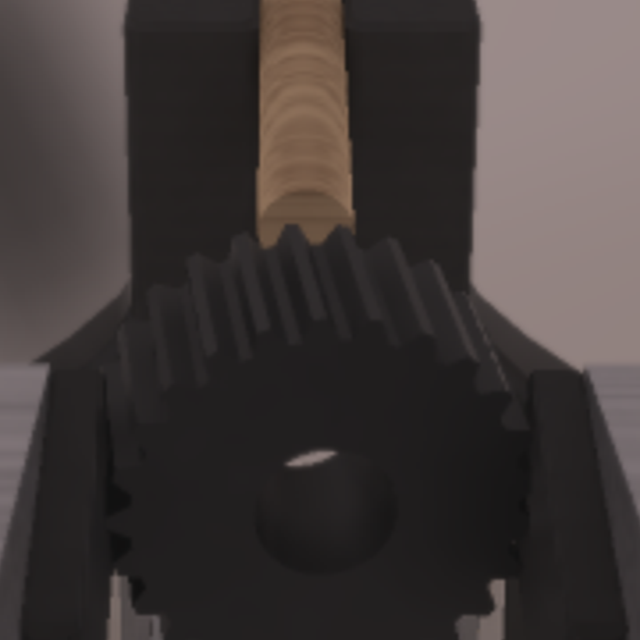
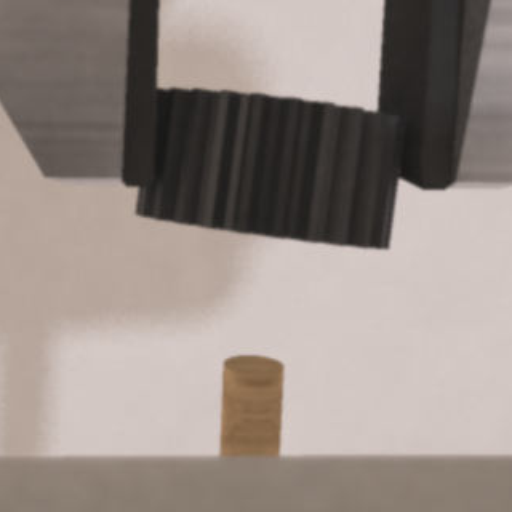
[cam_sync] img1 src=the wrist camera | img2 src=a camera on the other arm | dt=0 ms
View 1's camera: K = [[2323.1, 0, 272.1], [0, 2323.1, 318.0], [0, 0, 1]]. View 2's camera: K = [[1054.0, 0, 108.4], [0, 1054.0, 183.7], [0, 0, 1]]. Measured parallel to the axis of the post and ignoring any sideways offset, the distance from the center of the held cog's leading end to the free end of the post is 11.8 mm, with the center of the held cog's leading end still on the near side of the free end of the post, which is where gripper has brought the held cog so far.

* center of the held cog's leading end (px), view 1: (298, 407)
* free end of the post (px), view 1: (306, 230)
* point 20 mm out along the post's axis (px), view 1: (311, 474)
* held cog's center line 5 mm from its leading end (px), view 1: (312, 459)
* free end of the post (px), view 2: (253, 364)
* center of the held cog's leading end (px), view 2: (260, 231)
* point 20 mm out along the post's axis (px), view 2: (264, 124)
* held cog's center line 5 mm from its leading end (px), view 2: (268, 168)
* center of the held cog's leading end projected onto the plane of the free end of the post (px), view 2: (253, 375)
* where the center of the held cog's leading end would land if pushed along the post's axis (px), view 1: (296, 270)

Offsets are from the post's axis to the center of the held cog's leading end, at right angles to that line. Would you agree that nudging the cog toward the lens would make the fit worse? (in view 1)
No

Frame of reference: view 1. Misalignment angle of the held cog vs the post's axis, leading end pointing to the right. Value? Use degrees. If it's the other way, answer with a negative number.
-7

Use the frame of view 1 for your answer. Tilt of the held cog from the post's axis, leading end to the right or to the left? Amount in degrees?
left, 7°

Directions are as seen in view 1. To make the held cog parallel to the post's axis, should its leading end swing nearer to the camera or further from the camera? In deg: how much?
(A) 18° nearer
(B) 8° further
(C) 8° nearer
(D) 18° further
C

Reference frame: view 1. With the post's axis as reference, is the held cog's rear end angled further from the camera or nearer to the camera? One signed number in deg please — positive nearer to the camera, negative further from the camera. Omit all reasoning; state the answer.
8

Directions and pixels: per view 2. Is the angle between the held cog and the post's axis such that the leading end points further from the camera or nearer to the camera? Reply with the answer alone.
nearer

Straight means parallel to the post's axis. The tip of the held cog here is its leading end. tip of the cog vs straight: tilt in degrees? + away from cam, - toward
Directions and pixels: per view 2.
-10°

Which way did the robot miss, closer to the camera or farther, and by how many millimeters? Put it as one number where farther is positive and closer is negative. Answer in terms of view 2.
-2.6 mm

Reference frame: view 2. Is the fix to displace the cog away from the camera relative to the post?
Yes
